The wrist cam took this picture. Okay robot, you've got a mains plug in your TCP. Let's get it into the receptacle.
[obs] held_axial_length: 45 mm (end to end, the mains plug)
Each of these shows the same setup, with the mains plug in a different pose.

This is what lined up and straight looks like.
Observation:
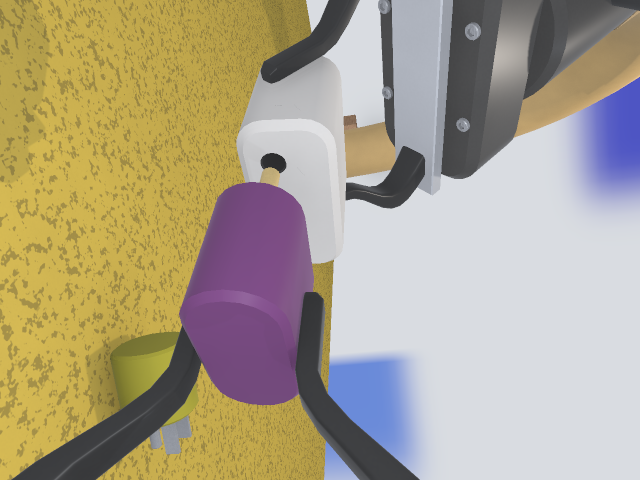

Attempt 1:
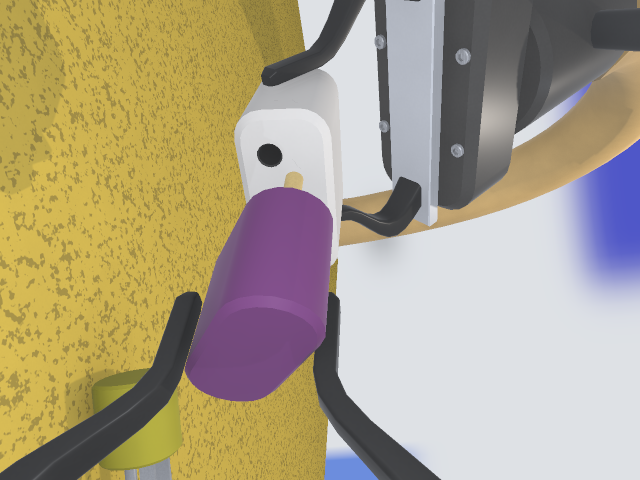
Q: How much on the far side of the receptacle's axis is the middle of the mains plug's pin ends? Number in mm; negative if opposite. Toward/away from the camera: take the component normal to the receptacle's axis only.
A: 0.7
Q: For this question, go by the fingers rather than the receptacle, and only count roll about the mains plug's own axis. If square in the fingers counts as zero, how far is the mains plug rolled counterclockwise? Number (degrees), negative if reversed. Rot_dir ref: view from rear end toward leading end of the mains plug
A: -31
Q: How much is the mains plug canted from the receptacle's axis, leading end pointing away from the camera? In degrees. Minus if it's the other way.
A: -9
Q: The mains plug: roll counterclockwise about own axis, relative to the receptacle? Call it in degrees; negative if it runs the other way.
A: -31
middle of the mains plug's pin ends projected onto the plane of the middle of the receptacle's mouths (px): x=282, y=193

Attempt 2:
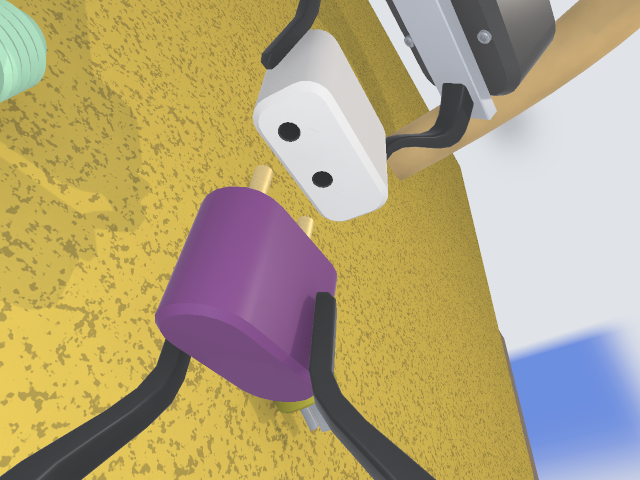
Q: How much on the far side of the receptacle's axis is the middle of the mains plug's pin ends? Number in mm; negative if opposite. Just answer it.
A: -4.5
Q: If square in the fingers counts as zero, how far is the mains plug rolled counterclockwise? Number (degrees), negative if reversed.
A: 26
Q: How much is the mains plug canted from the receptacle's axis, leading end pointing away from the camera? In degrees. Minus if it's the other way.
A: -6
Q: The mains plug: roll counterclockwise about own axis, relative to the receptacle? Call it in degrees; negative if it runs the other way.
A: 0
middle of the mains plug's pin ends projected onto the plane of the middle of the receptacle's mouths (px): x=296, y=142
